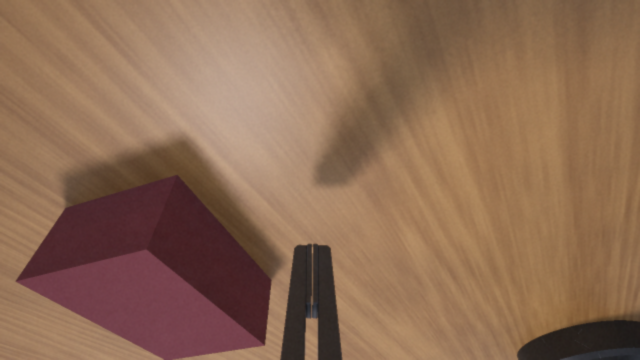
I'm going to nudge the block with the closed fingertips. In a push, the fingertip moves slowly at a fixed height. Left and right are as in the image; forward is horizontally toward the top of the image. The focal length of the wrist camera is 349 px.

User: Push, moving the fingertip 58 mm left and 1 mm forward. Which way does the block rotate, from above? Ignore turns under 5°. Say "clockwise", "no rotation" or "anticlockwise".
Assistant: anticlockwise
